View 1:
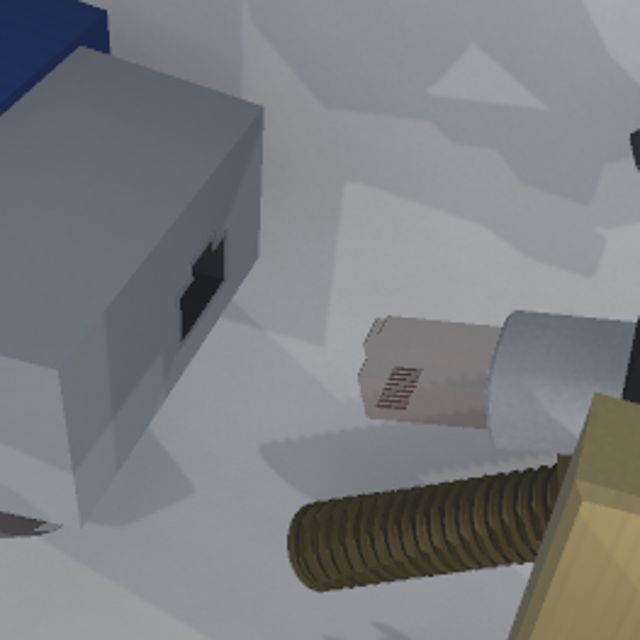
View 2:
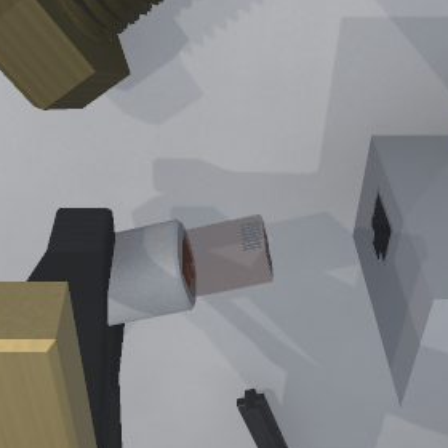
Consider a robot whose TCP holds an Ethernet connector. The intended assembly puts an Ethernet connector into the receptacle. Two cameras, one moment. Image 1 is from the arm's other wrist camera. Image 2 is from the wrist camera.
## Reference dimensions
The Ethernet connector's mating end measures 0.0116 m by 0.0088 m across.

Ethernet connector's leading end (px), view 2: [267, 247]
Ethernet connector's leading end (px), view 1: [376, 366]
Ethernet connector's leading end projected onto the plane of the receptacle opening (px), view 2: [386, 247]
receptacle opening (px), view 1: [203, 288]
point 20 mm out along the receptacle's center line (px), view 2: [273, 226]
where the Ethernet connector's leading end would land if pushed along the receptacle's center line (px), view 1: [183, 312]
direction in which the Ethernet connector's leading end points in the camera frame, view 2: [0.97, -0.19, -0.18]
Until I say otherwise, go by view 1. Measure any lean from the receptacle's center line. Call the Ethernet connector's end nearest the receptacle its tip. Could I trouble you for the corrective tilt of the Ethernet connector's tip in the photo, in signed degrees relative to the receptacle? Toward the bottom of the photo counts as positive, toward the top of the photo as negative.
-11°
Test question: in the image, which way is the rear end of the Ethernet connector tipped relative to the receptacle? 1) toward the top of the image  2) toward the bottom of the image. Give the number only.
1
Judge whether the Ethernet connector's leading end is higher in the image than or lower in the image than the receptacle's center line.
lower
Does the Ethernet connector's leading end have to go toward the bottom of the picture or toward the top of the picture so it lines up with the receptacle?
up
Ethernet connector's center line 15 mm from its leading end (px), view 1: [502, 378]
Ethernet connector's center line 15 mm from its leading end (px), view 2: [187, 263]
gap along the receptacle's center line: 21.5 mm
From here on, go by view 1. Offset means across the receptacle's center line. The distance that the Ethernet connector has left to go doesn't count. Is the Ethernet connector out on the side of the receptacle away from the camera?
No
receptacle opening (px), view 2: [381, 226]
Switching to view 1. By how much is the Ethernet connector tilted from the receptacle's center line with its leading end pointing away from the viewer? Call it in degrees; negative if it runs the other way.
11
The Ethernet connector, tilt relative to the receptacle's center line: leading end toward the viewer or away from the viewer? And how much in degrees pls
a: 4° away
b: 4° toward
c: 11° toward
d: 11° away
d
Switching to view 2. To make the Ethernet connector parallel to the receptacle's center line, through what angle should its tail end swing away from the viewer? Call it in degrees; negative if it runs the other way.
-9
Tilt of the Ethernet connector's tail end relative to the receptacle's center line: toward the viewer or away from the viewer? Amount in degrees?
9° away
